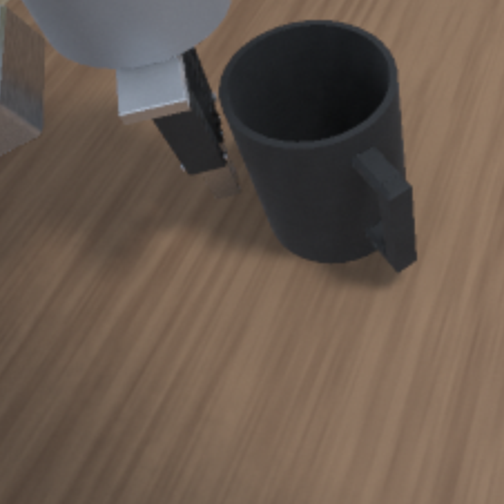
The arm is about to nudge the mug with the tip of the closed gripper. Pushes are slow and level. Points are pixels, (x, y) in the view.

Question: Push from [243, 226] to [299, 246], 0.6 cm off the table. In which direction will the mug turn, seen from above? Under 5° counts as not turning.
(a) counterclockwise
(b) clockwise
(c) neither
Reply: a

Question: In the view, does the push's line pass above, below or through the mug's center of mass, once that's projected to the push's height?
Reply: Below it

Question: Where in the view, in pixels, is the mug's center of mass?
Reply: [334, 163]
